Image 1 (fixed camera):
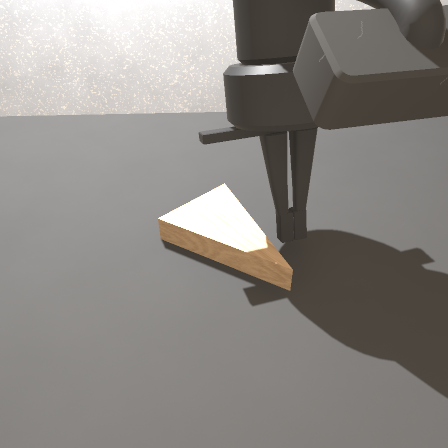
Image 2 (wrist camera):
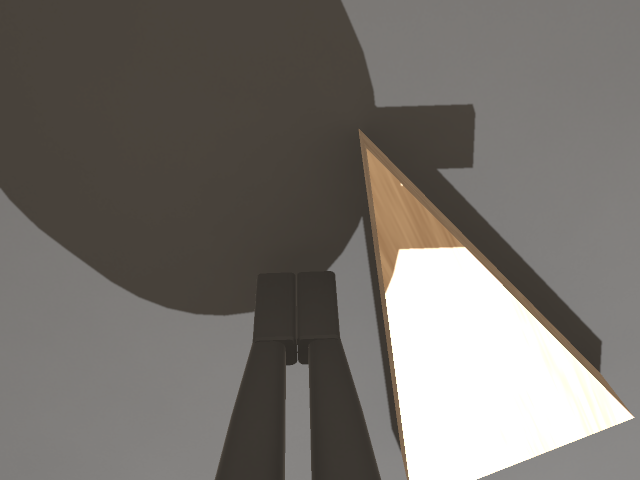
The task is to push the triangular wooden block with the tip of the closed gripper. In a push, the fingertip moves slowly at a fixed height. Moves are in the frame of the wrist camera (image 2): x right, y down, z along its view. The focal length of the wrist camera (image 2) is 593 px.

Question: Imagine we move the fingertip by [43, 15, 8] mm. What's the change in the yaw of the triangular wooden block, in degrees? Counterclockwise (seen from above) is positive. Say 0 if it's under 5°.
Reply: -11
